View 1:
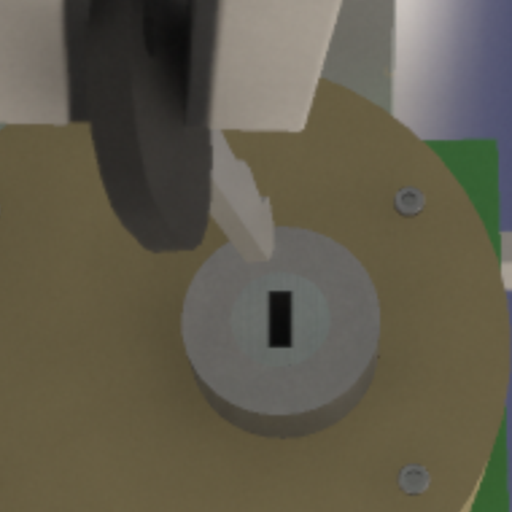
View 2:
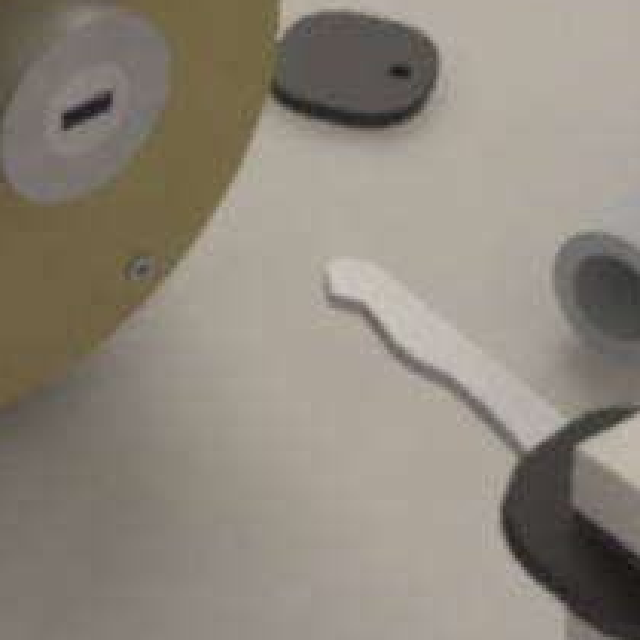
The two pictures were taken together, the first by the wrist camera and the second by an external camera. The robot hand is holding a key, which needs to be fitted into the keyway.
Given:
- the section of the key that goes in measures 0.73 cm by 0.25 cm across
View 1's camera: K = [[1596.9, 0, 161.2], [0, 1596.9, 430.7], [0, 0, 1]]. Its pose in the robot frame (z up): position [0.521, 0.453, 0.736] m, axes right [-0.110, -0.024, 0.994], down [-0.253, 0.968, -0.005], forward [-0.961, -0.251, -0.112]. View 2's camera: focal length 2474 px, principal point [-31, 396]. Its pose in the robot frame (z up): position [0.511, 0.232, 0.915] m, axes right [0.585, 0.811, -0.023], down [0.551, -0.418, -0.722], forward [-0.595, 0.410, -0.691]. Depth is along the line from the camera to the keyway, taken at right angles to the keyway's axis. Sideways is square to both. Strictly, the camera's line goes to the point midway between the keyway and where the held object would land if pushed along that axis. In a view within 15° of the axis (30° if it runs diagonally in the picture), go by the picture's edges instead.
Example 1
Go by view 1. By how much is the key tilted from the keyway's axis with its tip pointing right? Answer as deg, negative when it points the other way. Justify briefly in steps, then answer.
Tip at [262, 236]
50 mm back along its center line: [141, 55]
If it were straight, that would be at [231, 0]
The difference has a component of 96.0 px left
At about 12.76 px/mm, that's 96.0 / 12.76 = 7.5 mm
Its rear end leans asin(7.5 / 50) = 9° that way, so its tip points right
Answer: 9
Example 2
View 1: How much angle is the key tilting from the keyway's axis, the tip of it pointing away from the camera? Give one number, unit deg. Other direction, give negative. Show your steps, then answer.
Tip at [262, 236]
50 mm back along its center line: [141, 55]
If it were straight, that would be at [231, 0]
The difference has a component of 36.7 px towards the camera
At about 11.46 px/mm, that's 36.7 / 11.46 = 3.2 mm
Its rear end leans asin(3.2 / 50) = 4° that way, so its tip points away from the camera
Answer: 4
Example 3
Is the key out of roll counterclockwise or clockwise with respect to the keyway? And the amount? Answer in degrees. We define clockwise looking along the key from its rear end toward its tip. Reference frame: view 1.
counterclockwise, 1°
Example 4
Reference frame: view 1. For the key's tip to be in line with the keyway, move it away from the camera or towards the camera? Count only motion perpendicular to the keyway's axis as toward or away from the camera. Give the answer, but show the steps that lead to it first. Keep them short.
View 1: tip at [262, 236], keyway at [280, 319]
View 2: tip at [332, 269], keyway at [86, 110]
Let g be the gap along the axis, d the offset away from view 1's camera, and s the offset to the right in view 1
s ≈ -0.8 mm
In view 1 it looks 9.1 mm out along the axis: 0.32 g + 0.95 d + 0.01 s = 9.1
In view 2 it looks 33.5 mm out along the axis: 0.78 g - 0.33 d - 0.53 s = 33.5
Solving: g = 40.7 mm, d = -4.1 mm
Answer: away
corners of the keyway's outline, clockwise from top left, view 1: [268, 291], [292, 291], [292, 347], [268, 348]
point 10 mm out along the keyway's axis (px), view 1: [277, 294]
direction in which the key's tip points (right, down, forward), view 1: [0.25, 0.17, 0.95]
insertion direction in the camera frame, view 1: [0.11, 0.25, 0.96]
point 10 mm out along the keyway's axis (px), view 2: [137, 150]
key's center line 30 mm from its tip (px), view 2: [528, 430]
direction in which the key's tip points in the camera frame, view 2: [-0.65, -0.61, 0.46]
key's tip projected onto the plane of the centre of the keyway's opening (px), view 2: [113, 100]
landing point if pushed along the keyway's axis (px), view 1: [277, 349]
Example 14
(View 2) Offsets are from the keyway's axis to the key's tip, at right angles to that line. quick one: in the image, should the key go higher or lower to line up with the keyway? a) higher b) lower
b
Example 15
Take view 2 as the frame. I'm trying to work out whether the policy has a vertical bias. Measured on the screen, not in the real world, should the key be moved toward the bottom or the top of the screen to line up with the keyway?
Bottom
